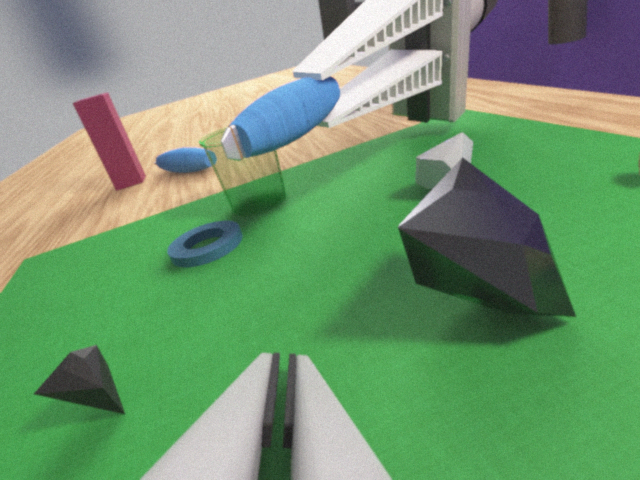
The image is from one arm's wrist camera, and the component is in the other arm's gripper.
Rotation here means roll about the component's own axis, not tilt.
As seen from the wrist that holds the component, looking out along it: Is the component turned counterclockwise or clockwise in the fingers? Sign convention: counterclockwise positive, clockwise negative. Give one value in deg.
-9
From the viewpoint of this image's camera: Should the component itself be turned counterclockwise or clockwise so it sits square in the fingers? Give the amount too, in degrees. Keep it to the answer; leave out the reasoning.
Clockwise, 9°
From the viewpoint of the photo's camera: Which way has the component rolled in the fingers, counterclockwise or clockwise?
Counterclockwise
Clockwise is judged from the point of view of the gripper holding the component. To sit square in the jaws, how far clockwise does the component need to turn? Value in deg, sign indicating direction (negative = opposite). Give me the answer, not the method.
-9
